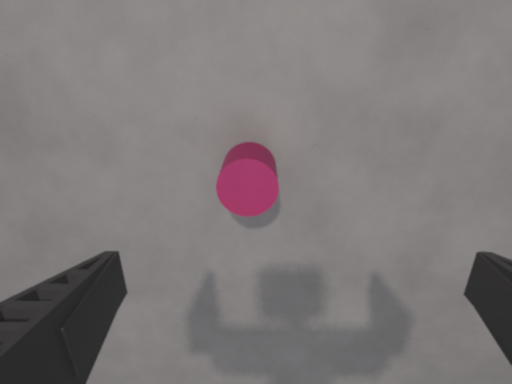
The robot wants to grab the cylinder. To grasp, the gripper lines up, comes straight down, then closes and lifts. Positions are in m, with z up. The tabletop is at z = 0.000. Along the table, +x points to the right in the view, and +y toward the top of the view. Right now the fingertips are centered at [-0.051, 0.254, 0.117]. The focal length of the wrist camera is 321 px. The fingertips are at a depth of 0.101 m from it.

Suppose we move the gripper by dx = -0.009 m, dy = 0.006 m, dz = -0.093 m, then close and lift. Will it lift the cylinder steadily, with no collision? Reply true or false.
true

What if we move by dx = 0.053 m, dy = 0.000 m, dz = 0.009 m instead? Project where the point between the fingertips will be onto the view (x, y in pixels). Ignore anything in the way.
[481, 295]

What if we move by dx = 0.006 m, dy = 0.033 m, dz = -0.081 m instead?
[294, 119]

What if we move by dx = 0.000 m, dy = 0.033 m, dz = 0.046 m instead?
[335, 286]

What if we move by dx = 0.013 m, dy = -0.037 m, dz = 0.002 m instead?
[327, 363]
